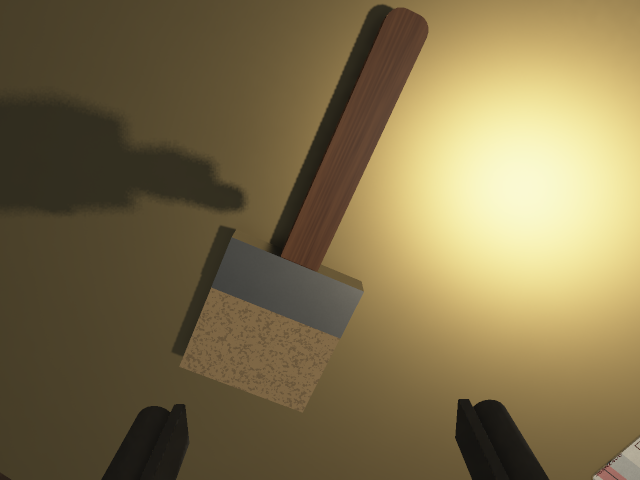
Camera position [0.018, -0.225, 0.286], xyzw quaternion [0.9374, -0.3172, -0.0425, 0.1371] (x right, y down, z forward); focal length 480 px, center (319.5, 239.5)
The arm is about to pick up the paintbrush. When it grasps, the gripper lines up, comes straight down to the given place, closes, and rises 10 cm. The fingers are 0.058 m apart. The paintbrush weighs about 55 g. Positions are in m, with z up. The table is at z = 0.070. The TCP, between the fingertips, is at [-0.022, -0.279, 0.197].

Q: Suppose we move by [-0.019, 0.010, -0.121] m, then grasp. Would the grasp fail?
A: No

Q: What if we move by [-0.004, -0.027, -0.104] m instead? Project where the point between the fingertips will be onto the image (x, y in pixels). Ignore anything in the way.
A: [348, 314]
